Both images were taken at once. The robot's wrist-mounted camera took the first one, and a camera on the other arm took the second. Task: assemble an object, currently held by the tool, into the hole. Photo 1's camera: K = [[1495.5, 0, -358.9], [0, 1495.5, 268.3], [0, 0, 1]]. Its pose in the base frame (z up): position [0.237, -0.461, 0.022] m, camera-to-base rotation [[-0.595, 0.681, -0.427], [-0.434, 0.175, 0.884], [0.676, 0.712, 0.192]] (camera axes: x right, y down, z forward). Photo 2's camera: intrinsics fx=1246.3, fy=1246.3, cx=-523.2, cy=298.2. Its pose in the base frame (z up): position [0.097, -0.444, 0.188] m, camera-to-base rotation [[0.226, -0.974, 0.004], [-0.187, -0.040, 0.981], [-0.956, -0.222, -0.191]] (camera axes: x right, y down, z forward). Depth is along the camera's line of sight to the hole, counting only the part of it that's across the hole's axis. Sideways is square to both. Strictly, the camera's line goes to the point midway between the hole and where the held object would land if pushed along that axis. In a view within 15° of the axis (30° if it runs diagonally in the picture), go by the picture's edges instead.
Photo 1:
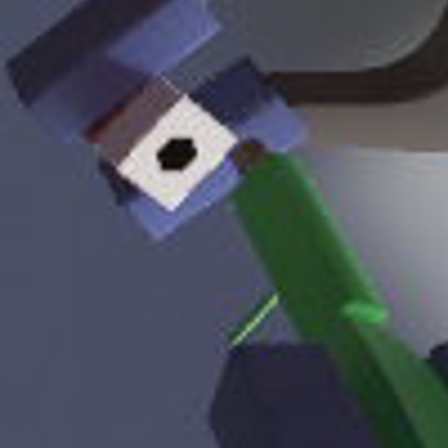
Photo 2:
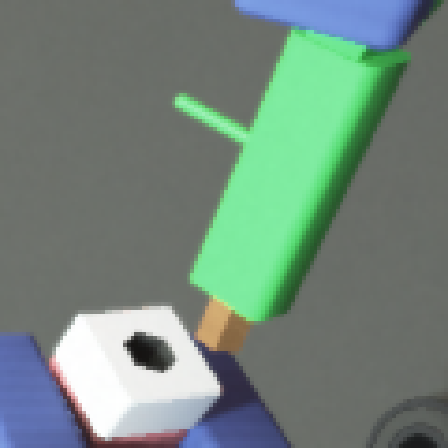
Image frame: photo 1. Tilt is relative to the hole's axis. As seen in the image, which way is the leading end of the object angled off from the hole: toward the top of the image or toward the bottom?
top

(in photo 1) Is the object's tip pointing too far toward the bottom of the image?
No

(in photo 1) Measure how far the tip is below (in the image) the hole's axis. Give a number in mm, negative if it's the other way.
-6

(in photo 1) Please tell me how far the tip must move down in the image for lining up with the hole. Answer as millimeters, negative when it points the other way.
6

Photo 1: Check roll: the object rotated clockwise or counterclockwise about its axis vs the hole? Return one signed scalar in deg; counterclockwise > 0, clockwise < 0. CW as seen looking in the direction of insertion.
15

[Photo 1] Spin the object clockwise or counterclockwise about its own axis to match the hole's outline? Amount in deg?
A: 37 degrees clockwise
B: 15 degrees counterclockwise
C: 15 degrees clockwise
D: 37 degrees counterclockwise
C

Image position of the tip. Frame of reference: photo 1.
(247, 152)

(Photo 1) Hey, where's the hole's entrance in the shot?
(176, 154)

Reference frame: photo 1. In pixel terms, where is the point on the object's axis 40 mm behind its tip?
(377, 392)

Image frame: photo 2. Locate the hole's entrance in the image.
(150, 351)

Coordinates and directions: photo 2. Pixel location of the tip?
(219, 339)

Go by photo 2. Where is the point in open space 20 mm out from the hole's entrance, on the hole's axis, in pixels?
(244, 223)

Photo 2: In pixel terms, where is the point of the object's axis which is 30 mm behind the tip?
(343, 59)

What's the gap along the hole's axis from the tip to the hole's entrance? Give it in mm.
10 mm

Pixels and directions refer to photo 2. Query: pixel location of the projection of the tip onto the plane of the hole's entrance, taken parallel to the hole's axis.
(174, 395)

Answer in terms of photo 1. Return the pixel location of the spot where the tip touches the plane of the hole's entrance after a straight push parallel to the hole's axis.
(210, 120)

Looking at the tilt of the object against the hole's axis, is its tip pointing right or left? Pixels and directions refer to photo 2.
Right
